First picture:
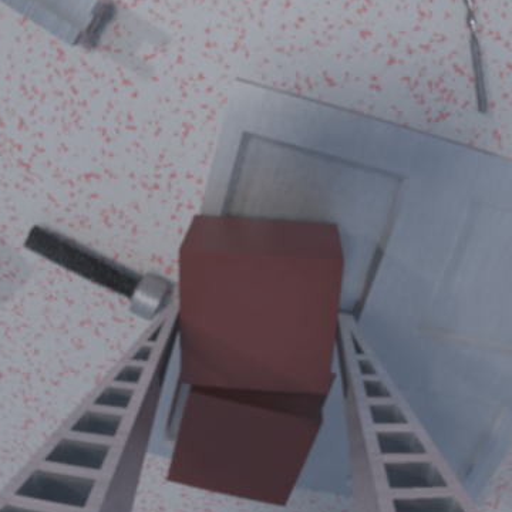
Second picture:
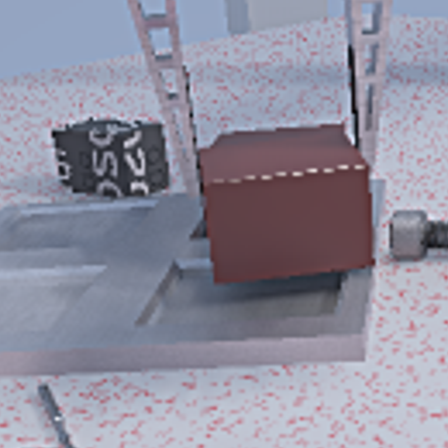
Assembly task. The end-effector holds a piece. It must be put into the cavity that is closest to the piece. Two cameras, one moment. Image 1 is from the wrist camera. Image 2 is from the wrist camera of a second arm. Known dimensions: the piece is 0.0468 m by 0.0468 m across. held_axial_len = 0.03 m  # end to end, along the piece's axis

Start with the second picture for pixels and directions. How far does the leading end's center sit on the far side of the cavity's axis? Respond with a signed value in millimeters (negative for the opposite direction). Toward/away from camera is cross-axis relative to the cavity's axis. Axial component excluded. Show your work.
The second picture: leading end at (286, 252), cavity at (250, 285)
The first picture: leading end at (262, 282), cavity at (303, 234)
Let g be the gap along the axis, d the offset away from the second picture's camera, and s the offset to the right in the second picture
s ≈ 11.9 mm
In the second picture it looks 8.7 mm out along the axis: 0.95 g + 0.32 d - 0.01 s = 8.7
In the first picture it looks 15.6 mm out along the axis: 0.38 g + 0.91 d - 0.18 s = 15.6
Solving: g = 3.2 mm, d = 18.2 mm
Answer: 18.2

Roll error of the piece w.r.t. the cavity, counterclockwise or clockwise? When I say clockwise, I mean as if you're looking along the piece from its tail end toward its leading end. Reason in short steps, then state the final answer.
Across its leading end, its midline runs from (210, 261) to (362, 243)
Matched to the cavity, that would run from (211, 256) to (362, 248)
So it's rolled about 12° counterclockwise
Answer: counterclockwise
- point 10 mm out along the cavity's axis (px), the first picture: (304, 245)
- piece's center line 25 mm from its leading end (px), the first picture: (258, 319)
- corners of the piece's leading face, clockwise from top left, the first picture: (194, 213), (337, 223), (324, 344), (194, 335)
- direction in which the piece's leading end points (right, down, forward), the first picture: [0.03, -0.26, 0.96]
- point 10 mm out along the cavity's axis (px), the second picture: (246, 252)
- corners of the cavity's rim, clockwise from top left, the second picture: (179, 262), (346, 252), (333, 312), (142, 322)
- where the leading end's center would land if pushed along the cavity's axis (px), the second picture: (287, 262)
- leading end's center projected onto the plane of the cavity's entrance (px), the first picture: (262, 278)
